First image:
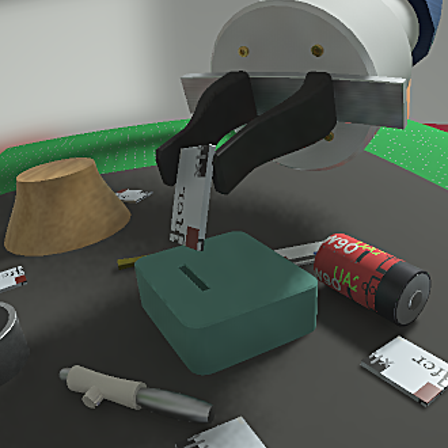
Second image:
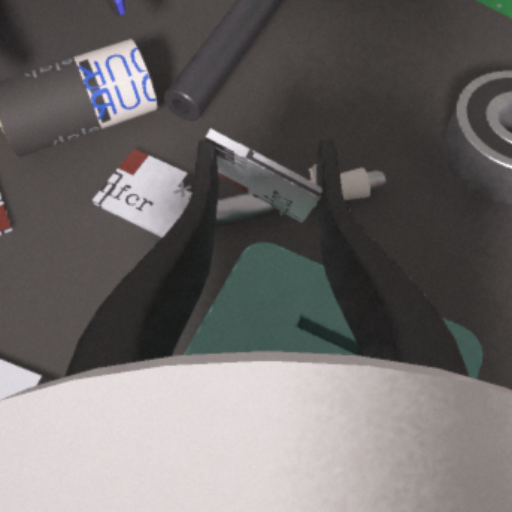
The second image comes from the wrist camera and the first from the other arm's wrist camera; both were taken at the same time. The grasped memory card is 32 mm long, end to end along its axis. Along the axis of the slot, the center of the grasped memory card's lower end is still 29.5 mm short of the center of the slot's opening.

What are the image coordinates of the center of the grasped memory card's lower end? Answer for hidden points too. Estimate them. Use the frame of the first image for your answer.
(185, 245)
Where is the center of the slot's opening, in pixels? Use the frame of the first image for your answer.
(193, 276)
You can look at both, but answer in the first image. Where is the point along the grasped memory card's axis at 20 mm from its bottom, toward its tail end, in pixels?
(192, 183)
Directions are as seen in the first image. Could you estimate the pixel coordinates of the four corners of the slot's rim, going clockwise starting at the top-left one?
(178, 266), (184, 264), (210, 287), (202, 290)
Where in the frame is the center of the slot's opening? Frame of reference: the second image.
(343, 341)
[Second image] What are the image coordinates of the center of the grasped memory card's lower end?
(259, 194)
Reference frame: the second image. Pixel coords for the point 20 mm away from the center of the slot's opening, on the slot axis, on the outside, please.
(352, 312)
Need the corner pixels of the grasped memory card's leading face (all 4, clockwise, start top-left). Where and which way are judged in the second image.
(217, 167), (306, 215), (302, 222), (213, 174)
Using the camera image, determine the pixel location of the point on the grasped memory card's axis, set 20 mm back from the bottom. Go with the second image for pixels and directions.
(262, 176)
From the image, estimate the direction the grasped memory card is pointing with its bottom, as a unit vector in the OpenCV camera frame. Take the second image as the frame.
[-0.04, 0.20, 0.98]
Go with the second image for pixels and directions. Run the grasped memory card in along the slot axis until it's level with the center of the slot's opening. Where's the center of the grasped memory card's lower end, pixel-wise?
(260, 251)
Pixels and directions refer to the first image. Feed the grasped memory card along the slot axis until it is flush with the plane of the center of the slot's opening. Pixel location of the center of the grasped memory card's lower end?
(194, 320)
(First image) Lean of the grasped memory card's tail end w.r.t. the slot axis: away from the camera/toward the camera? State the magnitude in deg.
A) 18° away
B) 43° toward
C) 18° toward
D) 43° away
A
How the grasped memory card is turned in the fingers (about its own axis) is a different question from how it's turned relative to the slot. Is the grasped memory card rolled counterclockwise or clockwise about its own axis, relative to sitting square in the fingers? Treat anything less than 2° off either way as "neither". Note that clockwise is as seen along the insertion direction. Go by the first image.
clockwise
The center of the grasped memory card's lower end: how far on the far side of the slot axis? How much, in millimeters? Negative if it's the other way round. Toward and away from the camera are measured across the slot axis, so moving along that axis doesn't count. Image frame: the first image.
-33.1
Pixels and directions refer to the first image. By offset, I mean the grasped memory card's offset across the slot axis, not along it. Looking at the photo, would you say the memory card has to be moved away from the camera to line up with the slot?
Yes
